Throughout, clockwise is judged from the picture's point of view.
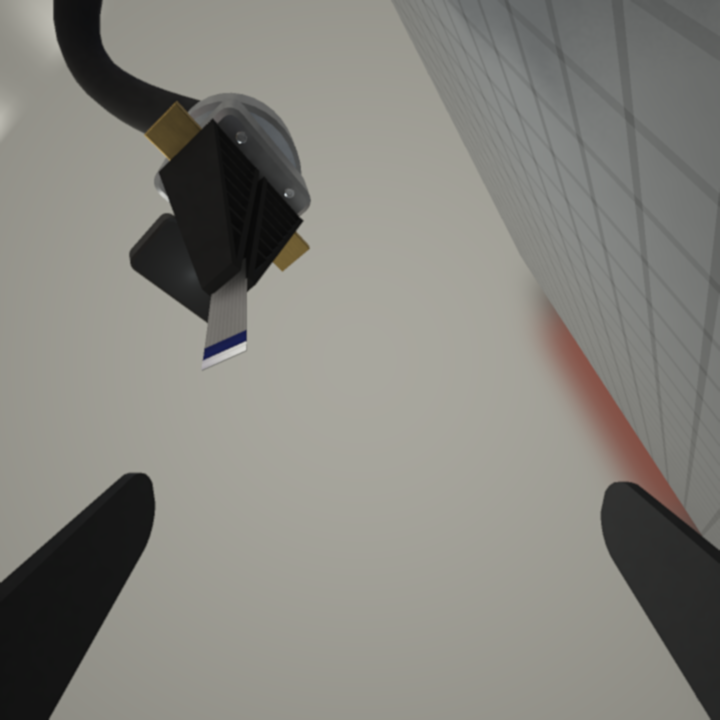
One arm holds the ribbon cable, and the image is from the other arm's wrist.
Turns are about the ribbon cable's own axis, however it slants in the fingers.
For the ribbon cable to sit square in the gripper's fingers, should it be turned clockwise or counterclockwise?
Counterclockwise
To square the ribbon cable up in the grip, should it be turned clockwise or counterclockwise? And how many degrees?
16° counterclockwise
